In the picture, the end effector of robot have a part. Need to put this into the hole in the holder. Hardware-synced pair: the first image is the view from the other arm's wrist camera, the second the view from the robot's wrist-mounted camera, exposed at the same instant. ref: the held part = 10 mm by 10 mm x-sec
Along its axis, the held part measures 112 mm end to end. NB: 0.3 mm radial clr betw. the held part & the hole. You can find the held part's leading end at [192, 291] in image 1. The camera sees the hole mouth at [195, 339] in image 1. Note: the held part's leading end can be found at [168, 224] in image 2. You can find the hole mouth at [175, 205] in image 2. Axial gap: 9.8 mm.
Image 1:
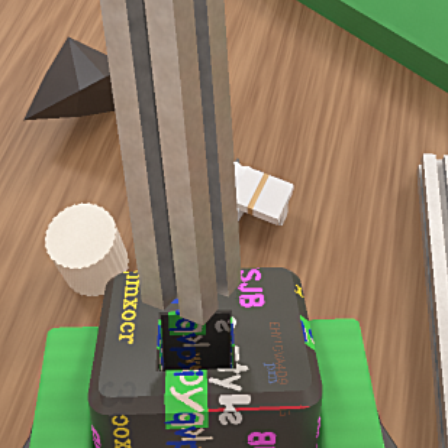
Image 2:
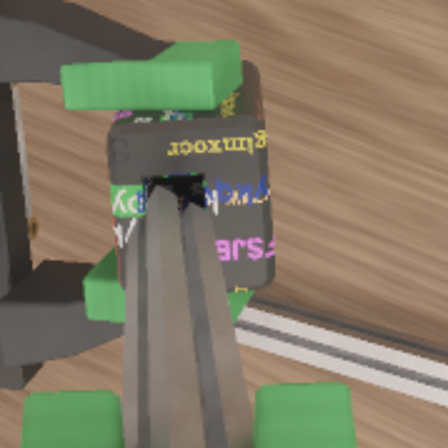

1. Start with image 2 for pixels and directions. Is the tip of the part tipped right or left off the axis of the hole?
Left

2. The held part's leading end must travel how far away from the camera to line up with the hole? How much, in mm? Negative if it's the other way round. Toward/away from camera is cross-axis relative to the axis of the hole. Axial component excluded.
0
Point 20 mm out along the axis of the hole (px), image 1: [192, 230]
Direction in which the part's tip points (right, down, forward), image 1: [0.07, 0.91, 0.40]

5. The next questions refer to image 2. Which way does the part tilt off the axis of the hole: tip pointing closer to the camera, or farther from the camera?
Farther

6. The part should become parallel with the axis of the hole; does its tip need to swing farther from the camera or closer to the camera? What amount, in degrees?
Closer, 4°
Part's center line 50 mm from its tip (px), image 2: [179, 348]

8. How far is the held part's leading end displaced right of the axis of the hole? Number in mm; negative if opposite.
-1

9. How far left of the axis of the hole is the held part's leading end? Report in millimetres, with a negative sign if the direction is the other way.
1
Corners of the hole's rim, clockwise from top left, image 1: [161, 313], [230, 311], [233, 367], [157, 369]
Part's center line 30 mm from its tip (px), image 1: [172, 91]

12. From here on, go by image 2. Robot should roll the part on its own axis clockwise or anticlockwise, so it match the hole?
anticlockwise
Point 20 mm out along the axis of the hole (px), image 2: [168, 249]
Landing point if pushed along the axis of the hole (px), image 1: [194, 342]
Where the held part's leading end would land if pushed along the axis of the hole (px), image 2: [171, 204]
